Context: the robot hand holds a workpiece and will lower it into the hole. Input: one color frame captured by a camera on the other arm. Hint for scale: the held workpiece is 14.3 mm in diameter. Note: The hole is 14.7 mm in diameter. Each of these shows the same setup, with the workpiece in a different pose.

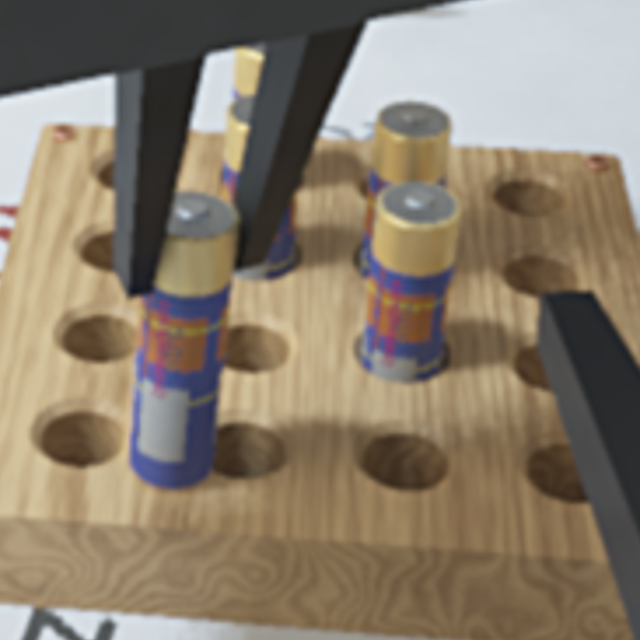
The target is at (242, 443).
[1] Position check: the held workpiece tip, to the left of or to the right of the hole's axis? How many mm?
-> left, 12.0 mm
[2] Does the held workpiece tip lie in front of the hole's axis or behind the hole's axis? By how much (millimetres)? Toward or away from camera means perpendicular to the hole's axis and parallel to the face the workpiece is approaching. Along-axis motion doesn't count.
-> in front, 5.8 mm
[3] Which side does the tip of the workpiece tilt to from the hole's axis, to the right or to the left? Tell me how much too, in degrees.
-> left, 3°
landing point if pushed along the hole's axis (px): (170, 463)

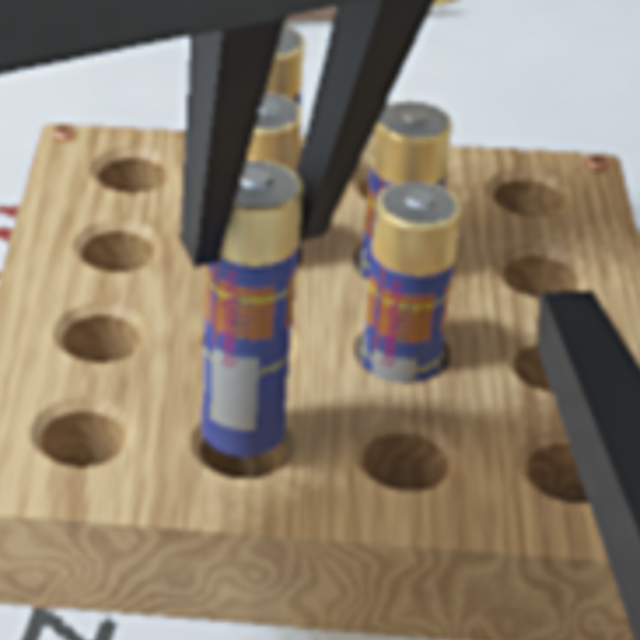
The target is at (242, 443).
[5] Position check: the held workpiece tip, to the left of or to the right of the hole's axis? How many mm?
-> 0.0 mm
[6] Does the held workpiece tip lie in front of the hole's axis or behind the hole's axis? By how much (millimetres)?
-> 0.0 mm
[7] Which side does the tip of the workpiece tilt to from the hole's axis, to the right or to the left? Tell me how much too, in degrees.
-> 0°
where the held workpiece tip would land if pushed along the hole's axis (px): (242, 443)

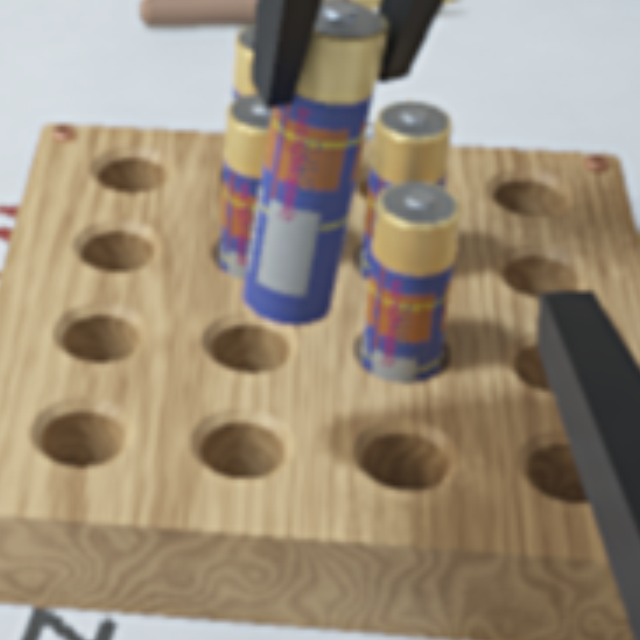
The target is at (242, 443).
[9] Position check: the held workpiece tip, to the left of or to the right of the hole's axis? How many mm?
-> right, 5.9 mm
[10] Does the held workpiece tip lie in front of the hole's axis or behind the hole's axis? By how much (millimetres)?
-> in front, 1.5 mm
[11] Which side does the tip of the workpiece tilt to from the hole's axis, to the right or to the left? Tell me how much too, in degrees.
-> left, 5°
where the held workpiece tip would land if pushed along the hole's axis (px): (277, 451)

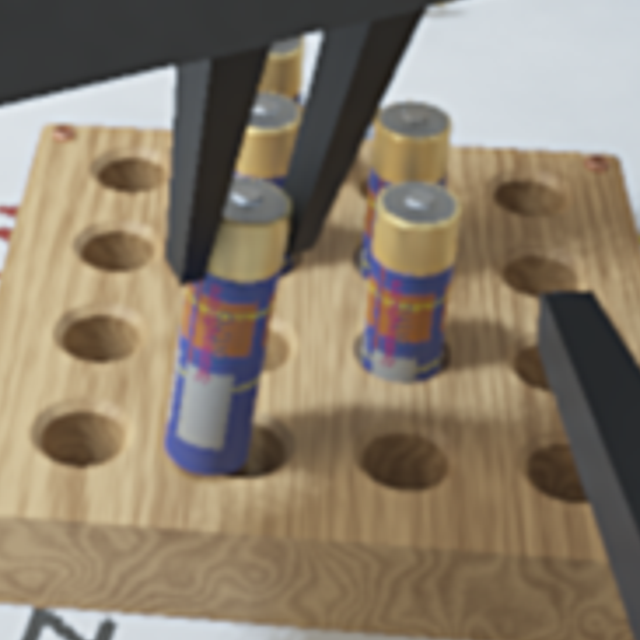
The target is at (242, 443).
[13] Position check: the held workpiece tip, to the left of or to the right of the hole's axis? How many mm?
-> left, 6.2 mm
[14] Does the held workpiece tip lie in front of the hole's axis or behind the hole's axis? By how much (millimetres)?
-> in front, 3.0 mm
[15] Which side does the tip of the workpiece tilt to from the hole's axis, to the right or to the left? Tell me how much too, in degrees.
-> left, 6°
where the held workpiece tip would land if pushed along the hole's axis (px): (205, 453)
